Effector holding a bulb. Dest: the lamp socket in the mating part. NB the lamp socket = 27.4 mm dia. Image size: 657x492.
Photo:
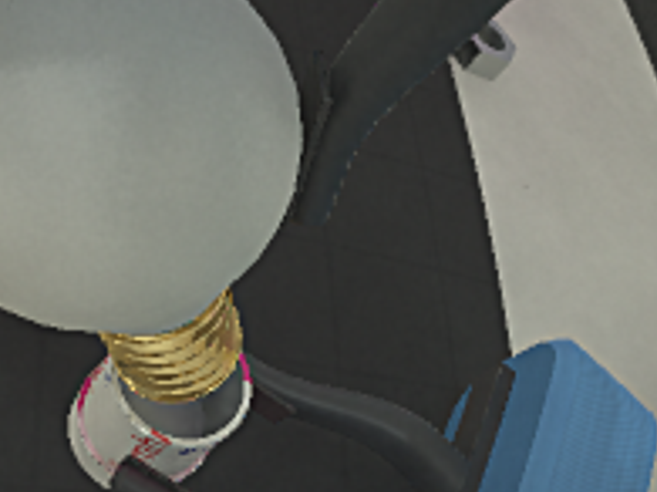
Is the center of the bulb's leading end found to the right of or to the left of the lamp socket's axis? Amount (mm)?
left, 3 mm

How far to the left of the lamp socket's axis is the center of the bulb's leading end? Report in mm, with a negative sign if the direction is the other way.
3

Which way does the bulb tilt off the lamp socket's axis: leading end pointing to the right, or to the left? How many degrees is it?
right, 28 degrees

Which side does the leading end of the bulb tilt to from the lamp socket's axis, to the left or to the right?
right

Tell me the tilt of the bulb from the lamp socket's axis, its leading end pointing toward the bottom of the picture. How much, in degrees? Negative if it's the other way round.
8

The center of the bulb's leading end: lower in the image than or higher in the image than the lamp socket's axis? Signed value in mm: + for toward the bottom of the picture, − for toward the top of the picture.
-3

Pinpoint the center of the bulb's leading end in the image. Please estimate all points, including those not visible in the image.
(178, 349)

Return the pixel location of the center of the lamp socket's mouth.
(182, 375)

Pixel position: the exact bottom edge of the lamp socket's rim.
(183, 439)

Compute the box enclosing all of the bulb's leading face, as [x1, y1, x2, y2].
[121, 301, 237, 402]

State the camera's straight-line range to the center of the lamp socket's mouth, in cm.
16.6 cm

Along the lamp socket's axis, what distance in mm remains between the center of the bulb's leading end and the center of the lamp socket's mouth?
6 mm

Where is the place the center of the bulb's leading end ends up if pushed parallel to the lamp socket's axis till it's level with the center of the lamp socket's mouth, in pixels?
(170, 360)

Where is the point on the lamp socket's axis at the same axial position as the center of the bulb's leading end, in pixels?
(191, 364)
